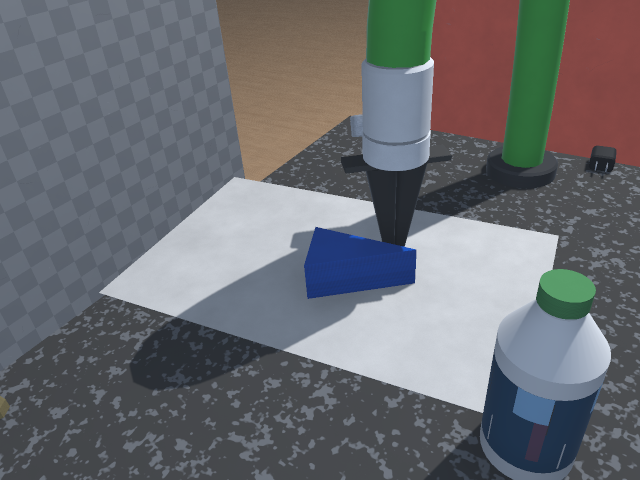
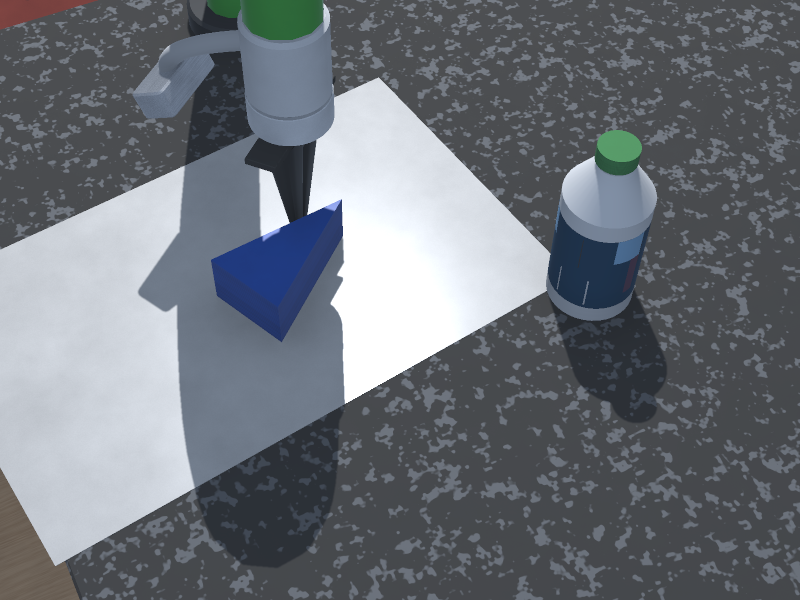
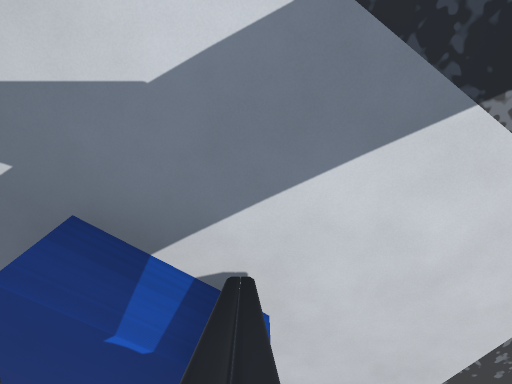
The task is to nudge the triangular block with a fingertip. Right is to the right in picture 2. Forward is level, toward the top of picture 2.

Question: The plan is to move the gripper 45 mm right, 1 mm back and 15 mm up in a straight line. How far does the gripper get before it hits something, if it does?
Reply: About 12 mm
